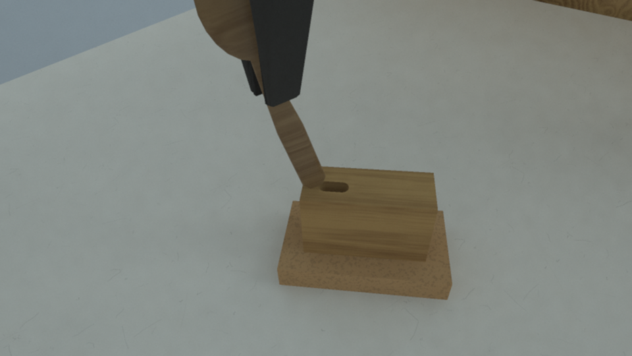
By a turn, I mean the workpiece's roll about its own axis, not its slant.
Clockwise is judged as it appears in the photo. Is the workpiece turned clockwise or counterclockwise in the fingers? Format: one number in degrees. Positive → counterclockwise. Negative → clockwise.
-25
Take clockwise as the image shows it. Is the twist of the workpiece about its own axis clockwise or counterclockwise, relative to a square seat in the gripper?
clockwise
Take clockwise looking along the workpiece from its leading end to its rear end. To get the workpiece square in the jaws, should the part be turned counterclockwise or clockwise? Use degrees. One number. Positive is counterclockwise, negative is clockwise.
-25
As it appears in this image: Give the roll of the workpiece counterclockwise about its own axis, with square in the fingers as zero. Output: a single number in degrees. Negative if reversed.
-25
